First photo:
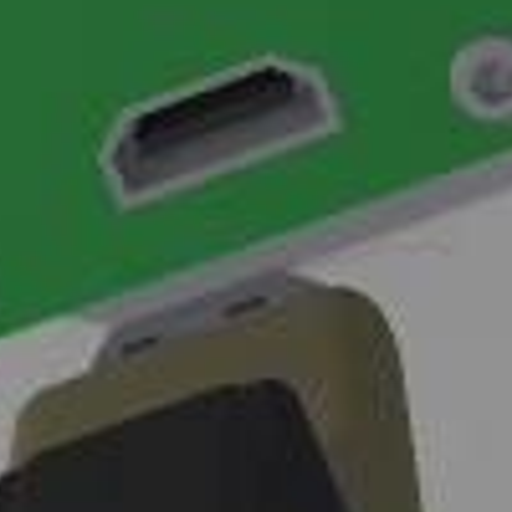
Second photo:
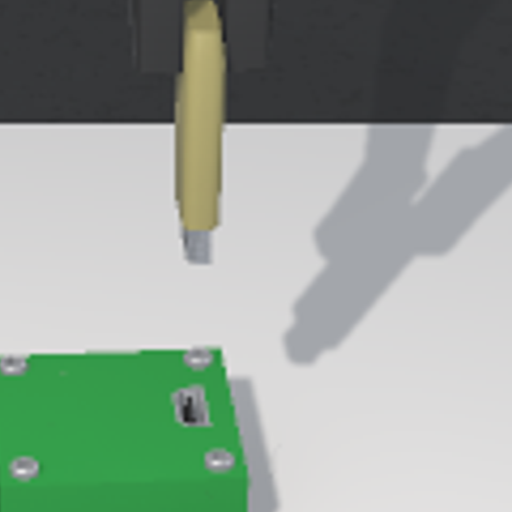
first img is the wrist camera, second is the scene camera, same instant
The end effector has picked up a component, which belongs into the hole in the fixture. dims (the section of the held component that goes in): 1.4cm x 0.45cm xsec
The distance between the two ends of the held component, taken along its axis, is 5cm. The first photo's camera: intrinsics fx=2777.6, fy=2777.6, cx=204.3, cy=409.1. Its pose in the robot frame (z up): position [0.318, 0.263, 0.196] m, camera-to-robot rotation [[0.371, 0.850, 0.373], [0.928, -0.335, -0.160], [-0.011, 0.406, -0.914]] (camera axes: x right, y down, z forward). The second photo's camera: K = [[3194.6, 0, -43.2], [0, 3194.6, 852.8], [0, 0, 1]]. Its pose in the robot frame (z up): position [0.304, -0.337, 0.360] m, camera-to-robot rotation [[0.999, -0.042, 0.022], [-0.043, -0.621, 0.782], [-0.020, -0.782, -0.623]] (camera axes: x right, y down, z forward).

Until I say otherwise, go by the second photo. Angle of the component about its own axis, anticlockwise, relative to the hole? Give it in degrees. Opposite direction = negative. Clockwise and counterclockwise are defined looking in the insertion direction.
0
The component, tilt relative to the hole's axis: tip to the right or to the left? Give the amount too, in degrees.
0°
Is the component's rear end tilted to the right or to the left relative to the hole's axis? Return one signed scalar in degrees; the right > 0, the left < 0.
0
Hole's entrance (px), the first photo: (213, 125)
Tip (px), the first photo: (208, 332)
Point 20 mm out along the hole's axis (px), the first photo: (210, 228)
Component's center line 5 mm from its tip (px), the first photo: (207, 367)
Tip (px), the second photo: (195, 249)
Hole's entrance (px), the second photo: (190, 407)
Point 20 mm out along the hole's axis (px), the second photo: (193, 322)
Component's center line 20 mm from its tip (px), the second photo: (198, 158)
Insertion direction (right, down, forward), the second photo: [0.02, 0.78, 0.62]
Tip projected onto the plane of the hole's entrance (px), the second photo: (190, 407)
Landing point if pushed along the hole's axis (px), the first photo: (213, 125)
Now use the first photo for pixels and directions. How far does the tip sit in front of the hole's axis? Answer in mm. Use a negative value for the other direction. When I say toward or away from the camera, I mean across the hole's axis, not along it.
0.0
